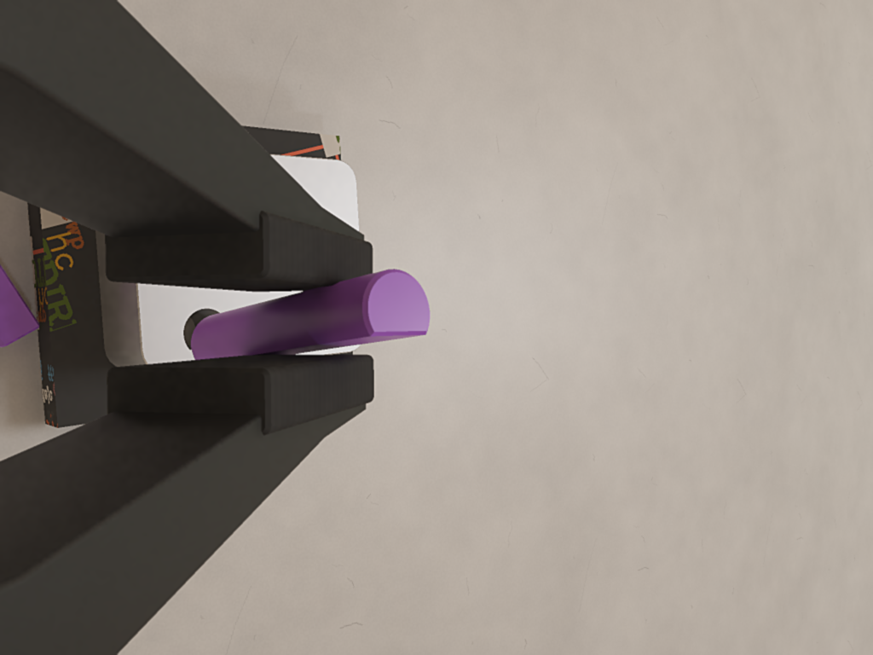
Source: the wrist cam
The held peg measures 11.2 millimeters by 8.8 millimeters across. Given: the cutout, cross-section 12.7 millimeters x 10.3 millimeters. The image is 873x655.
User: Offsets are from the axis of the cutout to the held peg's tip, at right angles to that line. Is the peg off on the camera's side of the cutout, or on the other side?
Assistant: the camera's side
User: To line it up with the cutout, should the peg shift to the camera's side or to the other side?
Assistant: the other side
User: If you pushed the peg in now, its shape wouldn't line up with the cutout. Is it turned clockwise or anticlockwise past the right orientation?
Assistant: It's turned clockwise past it.
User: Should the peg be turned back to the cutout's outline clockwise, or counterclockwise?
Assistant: counterclockwise
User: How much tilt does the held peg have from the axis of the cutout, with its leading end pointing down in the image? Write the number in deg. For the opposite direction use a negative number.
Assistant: +6
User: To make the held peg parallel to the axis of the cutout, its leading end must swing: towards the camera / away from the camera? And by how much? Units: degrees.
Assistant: 1° towards
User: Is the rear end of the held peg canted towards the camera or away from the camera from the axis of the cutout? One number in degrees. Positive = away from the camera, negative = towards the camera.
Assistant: -1
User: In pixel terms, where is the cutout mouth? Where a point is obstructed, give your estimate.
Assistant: [207, 332]
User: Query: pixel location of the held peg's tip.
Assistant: [219, 345]
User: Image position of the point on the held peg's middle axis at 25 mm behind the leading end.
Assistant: [290, 331]
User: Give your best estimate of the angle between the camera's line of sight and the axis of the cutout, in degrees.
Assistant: 25
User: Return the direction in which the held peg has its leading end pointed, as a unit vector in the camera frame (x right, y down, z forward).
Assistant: [-0.65, 0.10, 0.75]
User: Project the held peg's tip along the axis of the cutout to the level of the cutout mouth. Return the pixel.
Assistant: [106, 340]
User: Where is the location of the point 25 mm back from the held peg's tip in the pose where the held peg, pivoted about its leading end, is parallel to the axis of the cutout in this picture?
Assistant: [292, 348]
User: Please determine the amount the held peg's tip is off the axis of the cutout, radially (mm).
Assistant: 25.3
